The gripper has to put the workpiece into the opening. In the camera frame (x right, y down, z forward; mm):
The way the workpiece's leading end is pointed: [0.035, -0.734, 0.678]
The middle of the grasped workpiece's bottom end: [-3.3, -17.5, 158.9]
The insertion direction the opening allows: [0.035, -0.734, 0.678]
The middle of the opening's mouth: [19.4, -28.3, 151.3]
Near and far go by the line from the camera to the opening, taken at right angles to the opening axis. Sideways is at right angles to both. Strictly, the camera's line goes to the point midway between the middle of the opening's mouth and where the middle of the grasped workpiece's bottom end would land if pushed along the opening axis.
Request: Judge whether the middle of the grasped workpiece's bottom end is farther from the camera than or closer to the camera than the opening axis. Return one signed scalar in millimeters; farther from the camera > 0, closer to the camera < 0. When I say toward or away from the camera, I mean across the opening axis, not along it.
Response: 12.1

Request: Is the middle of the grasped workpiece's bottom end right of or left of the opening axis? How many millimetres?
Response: 23.1 mm left

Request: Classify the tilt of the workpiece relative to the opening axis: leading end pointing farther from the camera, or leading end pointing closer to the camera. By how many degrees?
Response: 0.0°
